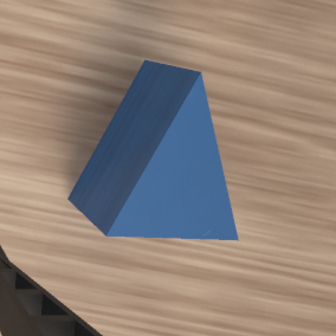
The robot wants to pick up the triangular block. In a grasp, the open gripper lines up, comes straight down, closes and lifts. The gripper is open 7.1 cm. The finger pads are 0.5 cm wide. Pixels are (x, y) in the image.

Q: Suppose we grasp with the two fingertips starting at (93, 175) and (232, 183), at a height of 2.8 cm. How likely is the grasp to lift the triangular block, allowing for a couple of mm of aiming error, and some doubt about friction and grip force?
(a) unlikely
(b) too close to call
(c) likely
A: c
